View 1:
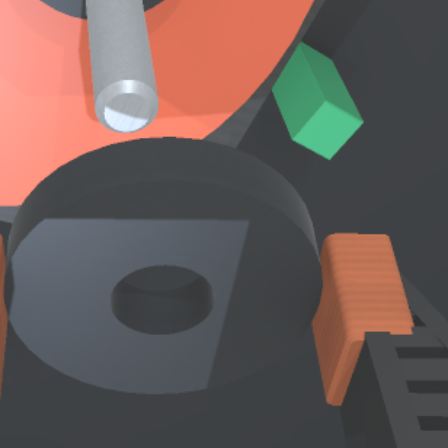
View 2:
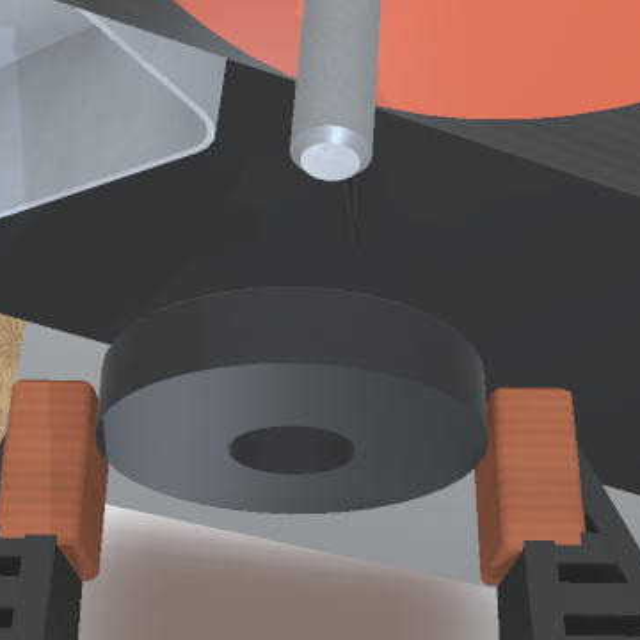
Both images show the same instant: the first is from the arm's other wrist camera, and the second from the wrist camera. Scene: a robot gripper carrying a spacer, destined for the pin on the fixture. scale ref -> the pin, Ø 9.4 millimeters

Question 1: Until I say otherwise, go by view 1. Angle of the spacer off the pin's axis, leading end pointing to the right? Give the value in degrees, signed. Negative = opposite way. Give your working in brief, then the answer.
Leading end at (160, 257)
10 mm back along its center line: (163, 317)
If it were straight, that would be at (168, 317)
The difference has a component of 5.4 px to the left
At about 8.44 px/mm, that's 5.4 / 8.44 = 0.6 mm
Its back end leans asin(0.6 / 10) = 3° that way, so its leading end points to the right
Final answer: 3

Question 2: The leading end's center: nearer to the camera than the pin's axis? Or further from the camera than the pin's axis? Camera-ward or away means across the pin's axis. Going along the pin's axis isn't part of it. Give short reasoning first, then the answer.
View 1: leading end at (160, 257), pin at (127, 112)
View 2: leading end at (293, 383), pin at (330, 162)
Let g be the gap along the axis, d the offset away from view 1's camera, and s the offset to the right in view 1
s ≈ 1.8 mm
In view 1 it looks 18.1 mm out along the axis: 0.6 g + 0.8 d - 0.01 s = 18.1
In view 2 it looks 21.9 mm out along the axis: 0.79 g - 0.6 d + 0.09 s = 21.9
Solving: g = 28.5 mm, d = 1.3 mm
Final answer: further

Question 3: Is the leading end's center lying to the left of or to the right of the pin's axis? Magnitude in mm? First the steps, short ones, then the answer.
Leading end at (160, 257), pin at (127, 112)
Gap along the axis ≈ 28.5 mm
Pushed straight on, it lands at (140, 118)
Its miss has a component of 12.5 px to the right
Scale that way ≈ 6.88 px/mm
Offset = 12.5 / 6.88 = 1.8 mm
Final answer: 1.8 mm right

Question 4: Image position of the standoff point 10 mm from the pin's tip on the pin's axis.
(133, 156)

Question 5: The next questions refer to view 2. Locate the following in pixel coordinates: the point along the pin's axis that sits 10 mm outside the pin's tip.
(324, 236)

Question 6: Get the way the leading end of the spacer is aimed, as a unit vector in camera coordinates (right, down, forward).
[0.01, -0.92, 0.40]

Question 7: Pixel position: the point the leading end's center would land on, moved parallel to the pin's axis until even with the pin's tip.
(312, 154)
